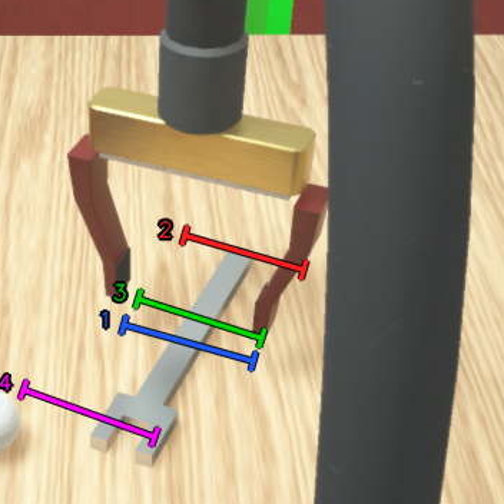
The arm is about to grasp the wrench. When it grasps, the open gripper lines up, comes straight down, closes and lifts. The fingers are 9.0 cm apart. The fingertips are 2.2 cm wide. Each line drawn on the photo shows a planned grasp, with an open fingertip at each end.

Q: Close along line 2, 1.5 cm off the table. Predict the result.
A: The fingers miss it, and close on air.
